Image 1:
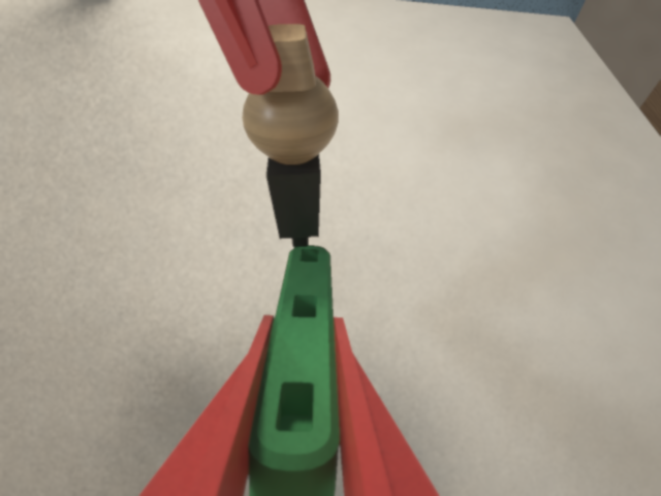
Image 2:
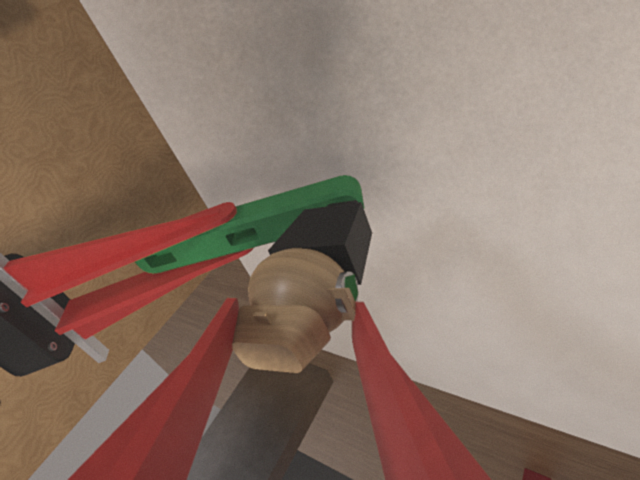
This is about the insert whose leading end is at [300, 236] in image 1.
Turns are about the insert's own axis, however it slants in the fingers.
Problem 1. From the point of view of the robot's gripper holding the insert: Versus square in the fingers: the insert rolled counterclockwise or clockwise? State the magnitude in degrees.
counterclockwise, 25 degrees
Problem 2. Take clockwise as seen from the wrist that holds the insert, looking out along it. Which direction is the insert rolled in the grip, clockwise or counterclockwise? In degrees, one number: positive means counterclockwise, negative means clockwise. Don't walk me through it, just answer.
25
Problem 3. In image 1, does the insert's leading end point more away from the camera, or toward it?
away
